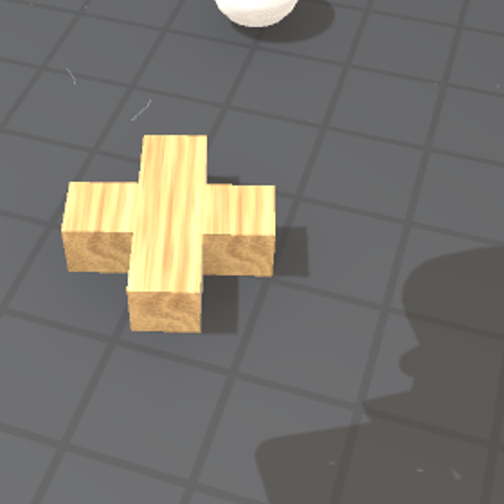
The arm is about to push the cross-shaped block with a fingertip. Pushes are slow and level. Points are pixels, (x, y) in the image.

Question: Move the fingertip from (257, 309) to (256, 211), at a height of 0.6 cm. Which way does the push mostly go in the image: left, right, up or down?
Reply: up

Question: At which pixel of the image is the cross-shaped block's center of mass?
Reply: (170, 228)

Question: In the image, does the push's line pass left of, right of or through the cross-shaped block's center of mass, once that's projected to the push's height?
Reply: Right of it

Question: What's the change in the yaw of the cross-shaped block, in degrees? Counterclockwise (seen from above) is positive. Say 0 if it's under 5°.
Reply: 40
